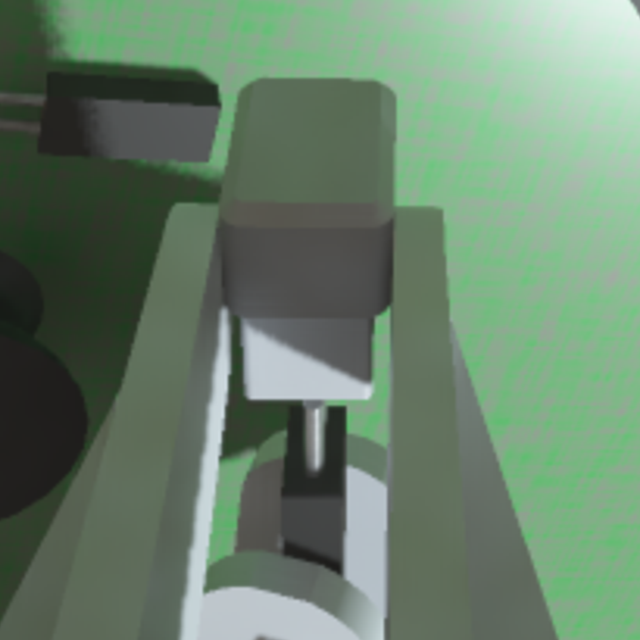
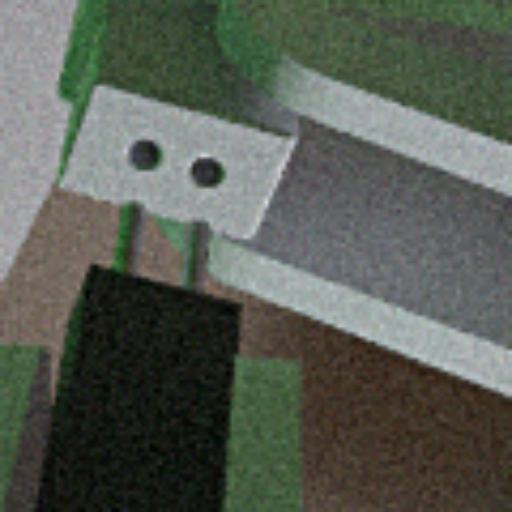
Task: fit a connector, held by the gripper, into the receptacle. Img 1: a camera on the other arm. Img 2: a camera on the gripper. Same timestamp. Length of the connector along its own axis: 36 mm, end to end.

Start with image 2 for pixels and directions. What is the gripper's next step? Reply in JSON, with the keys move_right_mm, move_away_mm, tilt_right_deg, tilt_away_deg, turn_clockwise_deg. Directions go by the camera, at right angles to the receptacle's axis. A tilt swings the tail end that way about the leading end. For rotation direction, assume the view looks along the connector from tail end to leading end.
{"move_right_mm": 0.1, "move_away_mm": 0.0, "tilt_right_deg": 0, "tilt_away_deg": 0, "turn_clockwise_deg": 0}
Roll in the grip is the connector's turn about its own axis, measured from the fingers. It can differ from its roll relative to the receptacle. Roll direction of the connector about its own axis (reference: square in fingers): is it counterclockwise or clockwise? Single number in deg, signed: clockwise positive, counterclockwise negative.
15
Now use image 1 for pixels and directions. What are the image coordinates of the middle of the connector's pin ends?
(314,380)
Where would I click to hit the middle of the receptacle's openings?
(313,332)
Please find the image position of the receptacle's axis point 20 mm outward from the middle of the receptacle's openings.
(314,470)
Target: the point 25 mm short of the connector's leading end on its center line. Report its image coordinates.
(315,543)
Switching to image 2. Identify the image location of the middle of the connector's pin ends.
(165,220)
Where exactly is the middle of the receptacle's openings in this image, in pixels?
(174,163)
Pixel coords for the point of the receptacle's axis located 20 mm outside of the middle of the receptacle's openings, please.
(151,343)
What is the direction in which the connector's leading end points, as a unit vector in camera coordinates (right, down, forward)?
[-0.02, -0.54, 0.84]
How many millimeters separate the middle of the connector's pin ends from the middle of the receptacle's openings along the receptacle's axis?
7 mm
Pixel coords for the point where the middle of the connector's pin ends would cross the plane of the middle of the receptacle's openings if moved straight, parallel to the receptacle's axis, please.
(173,164)
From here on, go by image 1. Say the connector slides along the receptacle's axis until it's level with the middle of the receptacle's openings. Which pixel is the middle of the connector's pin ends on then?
(314,331)
